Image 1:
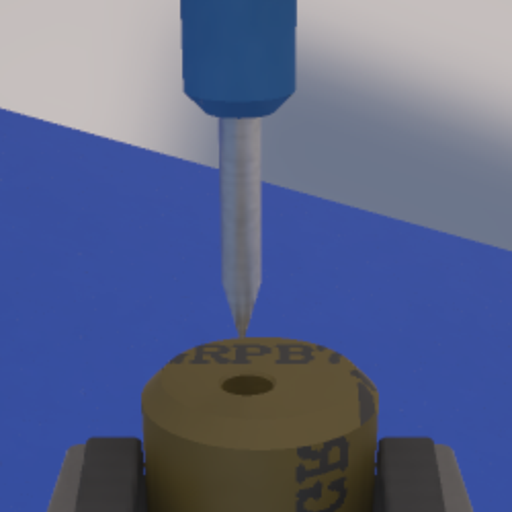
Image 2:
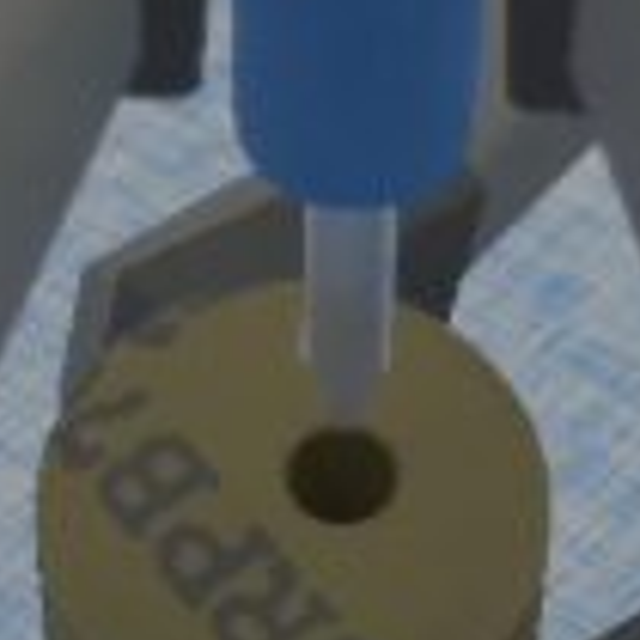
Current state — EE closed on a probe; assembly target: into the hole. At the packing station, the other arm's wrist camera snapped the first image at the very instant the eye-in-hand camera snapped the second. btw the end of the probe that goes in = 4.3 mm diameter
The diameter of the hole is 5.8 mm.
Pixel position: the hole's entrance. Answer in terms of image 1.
(247, 382)
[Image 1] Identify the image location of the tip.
(241, 337)
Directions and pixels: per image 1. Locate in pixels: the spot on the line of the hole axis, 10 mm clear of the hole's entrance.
(246, 297)
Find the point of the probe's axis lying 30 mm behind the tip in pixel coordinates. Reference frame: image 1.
(238, 45)
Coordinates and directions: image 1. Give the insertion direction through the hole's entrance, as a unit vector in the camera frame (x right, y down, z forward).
[0.00, 0.86, 0.50]
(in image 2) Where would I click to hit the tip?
(343, 426)
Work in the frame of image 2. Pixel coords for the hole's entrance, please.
(341, 470)
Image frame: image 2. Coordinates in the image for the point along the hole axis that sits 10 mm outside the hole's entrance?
(345, 361)
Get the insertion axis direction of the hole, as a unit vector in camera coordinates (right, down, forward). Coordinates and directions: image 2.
[-0.02, 0.72, 0.69]
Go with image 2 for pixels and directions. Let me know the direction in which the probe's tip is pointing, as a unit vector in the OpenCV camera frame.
[-0.02, 0.72, 0.69]
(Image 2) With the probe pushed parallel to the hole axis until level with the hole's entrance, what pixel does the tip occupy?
(341, 482)
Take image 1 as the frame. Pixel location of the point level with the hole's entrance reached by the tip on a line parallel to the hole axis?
(242, 381)
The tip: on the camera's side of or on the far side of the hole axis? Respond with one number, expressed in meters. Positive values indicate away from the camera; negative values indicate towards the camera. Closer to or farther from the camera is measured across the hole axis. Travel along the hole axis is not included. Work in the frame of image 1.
0.0004
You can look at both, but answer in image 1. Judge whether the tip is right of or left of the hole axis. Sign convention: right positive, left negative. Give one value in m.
-0.0006
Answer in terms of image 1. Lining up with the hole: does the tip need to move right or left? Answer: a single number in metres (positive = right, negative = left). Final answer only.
0.0006
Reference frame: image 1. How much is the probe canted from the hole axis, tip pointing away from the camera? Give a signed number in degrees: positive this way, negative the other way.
0
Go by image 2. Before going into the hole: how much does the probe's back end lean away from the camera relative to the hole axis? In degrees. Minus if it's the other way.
0
